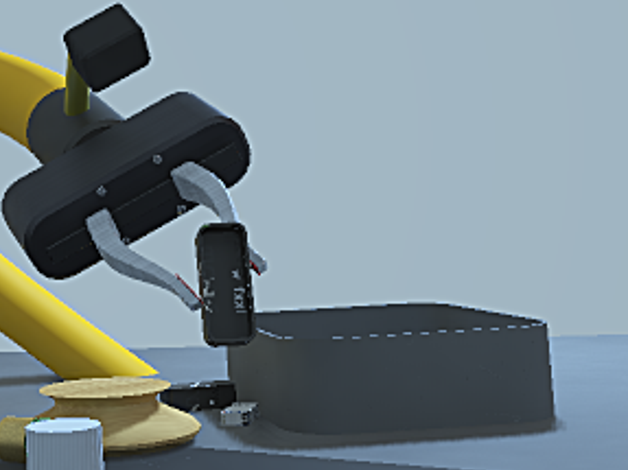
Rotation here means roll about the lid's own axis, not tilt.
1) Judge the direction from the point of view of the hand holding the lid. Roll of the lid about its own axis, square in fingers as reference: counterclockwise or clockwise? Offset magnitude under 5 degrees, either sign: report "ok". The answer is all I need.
Counterclockwise

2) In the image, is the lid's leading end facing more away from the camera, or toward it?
Toward

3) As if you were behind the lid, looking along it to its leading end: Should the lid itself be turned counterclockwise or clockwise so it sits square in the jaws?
Clockwise
